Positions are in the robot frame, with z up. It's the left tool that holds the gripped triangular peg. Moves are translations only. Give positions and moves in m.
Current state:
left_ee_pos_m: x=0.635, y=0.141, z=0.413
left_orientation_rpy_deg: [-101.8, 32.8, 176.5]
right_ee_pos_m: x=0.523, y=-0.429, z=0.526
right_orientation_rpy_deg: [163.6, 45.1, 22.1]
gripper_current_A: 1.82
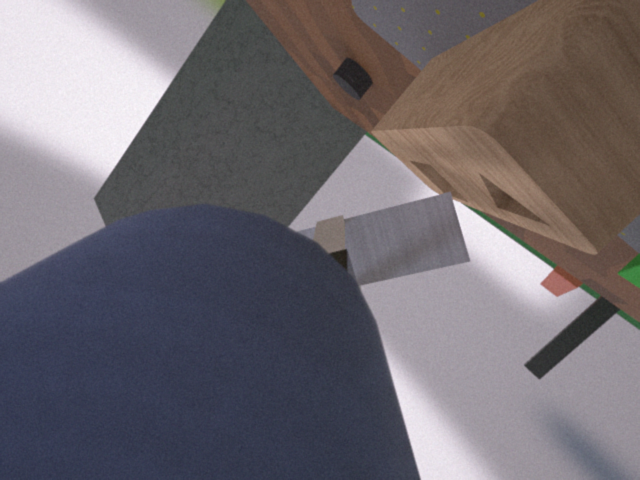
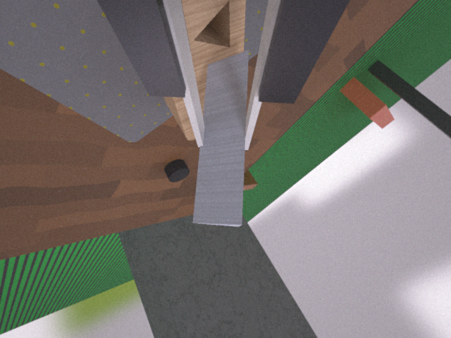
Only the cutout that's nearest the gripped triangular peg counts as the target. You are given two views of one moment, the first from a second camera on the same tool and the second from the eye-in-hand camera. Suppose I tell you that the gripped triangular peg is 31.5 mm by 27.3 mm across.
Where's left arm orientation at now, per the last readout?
[-101.8, 32.8, 176.5]
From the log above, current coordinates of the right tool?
x=0.523, y=-0.429, z=0.526
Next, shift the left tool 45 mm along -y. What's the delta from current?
x=0.000, y=-0.045, z=0.000
